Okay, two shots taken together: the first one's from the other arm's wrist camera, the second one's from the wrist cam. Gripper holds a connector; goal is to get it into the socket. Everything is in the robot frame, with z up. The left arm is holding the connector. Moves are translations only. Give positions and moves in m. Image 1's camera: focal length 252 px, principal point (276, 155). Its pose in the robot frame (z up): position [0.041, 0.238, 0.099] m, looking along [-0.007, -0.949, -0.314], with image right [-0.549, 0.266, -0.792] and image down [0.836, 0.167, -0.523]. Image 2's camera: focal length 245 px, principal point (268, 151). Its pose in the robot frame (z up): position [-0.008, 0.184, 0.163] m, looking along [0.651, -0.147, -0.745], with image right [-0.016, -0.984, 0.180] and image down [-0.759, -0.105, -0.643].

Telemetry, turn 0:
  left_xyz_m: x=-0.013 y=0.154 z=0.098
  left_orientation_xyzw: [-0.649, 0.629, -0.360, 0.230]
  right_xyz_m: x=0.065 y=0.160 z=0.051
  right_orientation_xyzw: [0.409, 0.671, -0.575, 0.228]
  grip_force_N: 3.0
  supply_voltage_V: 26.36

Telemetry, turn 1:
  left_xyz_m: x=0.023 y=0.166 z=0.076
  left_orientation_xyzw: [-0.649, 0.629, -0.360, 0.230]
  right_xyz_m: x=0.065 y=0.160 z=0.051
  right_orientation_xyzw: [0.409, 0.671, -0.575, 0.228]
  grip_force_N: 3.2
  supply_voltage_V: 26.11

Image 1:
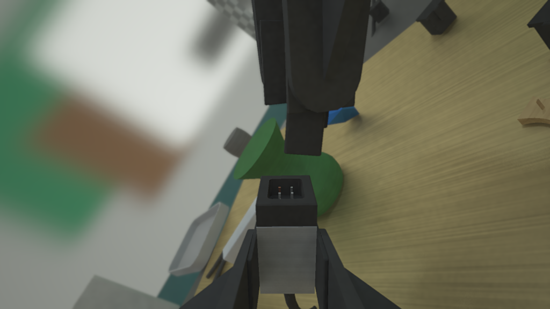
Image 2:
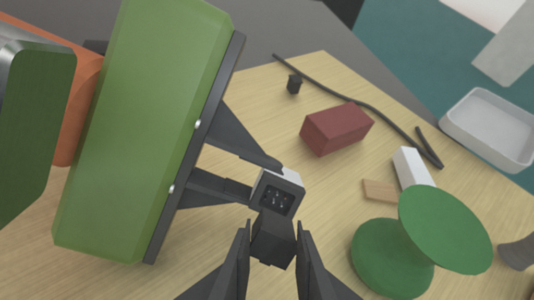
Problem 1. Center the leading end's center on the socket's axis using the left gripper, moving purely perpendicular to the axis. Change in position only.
x=0.003 y=-0.001 z=0.004

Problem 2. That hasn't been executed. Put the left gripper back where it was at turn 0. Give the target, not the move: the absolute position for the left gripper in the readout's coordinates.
x=-0.013 y=0.154 z=0.098

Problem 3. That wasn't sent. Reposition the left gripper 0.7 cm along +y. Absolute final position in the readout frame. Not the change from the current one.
x=0.023 y=0.173 z=0.076
